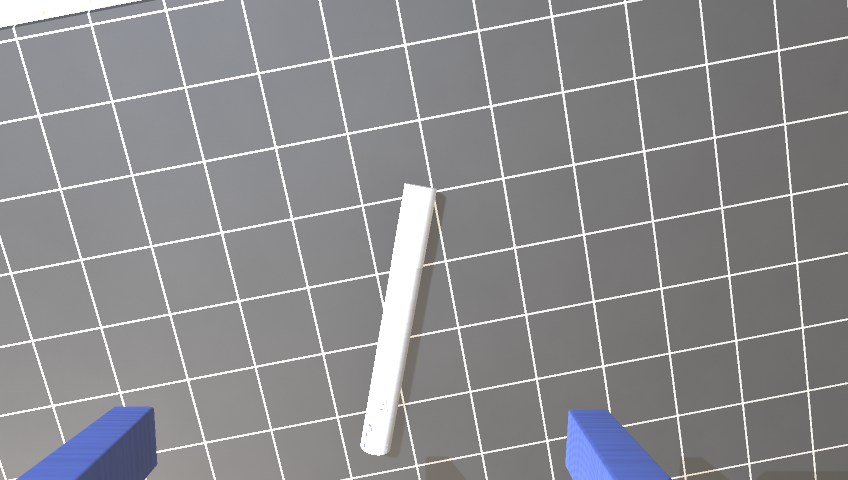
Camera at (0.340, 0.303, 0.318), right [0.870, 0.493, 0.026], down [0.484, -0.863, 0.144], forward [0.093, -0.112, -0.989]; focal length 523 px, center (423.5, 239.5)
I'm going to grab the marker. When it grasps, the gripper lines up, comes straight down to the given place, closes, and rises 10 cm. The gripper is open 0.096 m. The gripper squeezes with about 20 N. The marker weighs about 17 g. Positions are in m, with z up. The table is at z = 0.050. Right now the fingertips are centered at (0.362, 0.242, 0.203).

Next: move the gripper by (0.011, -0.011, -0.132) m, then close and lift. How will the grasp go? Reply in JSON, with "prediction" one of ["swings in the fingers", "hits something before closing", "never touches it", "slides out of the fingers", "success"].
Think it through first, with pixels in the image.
Open fingertips: (297, 324) and (494, 326)
Their height above the table: 0.021 m
Way in: clear.
Between the pads: nothing. They close 0.005 m short of it.
Answer: {"prediction": "never touches it"}
